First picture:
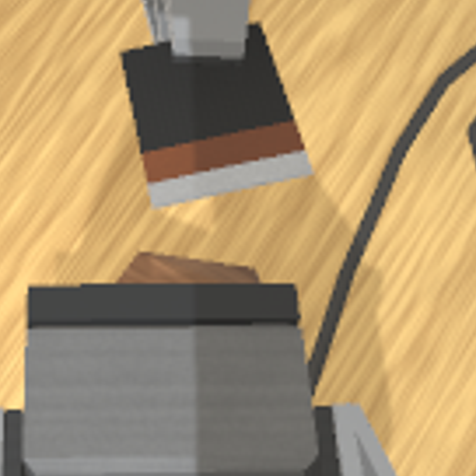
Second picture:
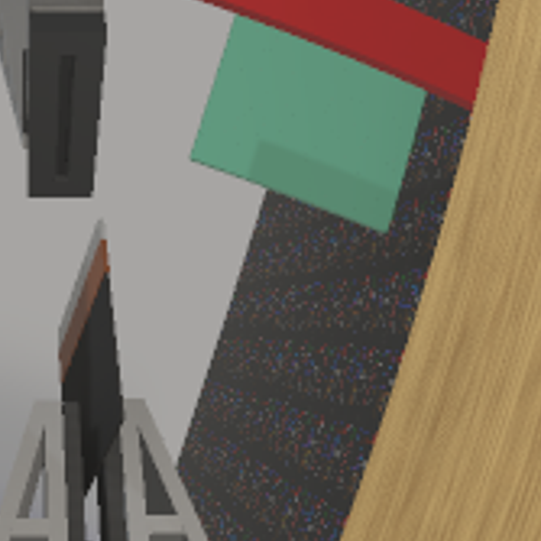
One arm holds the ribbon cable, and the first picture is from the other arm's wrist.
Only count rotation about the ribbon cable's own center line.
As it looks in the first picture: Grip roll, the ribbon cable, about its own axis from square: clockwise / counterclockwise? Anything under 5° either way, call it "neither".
Counterclockwise
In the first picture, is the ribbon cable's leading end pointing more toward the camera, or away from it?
Toward
